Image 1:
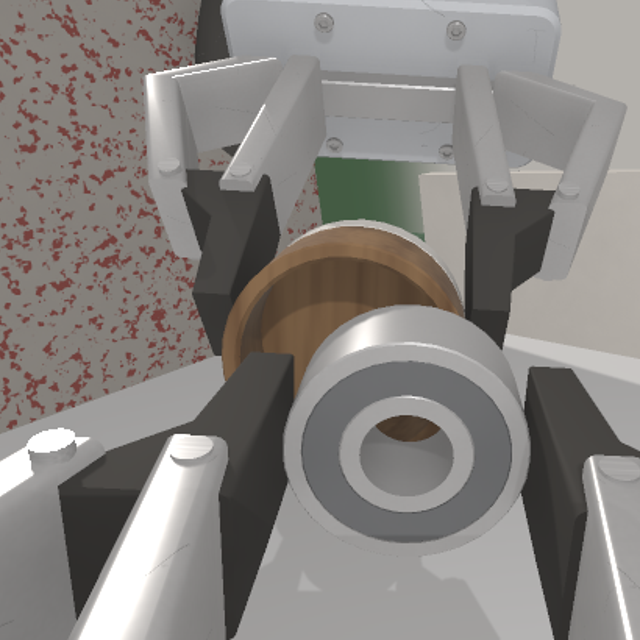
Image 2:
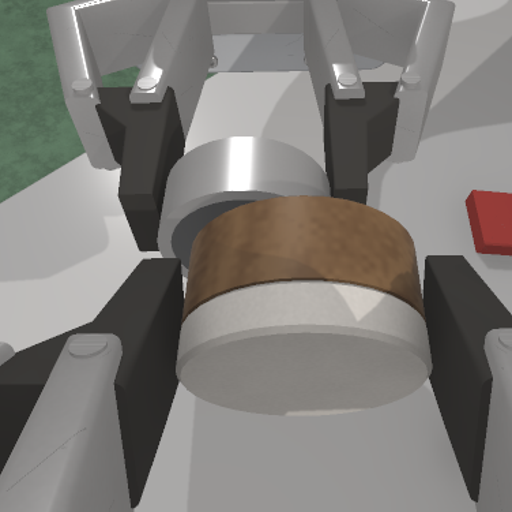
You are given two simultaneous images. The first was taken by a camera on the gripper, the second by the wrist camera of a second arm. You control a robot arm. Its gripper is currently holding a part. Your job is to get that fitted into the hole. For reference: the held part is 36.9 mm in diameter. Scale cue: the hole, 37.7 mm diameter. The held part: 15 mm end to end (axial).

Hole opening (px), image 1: (345, 364)
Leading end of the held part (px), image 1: (409, 406)
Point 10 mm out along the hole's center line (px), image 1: (336, 388)
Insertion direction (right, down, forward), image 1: [0.02, -0.24, 0.97]
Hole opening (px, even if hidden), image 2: (303, 259)
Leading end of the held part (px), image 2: (247, 247)
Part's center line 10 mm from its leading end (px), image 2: (248, 210)
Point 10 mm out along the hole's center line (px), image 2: (303, 217)
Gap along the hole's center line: 5.7 mm
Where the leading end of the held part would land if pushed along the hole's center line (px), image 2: (245, 271)
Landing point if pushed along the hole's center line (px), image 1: (410, 391)

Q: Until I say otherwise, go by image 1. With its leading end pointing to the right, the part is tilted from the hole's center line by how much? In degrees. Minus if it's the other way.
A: -2

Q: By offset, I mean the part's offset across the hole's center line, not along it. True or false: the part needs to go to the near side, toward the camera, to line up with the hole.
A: True

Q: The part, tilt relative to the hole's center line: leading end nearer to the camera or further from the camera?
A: Nearer

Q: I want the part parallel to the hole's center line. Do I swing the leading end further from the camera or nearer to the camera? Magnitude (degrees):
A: 4 degrees further

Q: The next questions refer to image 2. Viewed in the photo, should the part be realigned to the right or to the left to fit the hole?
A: Right

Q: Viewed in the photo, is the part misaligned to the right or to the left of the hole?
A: Left
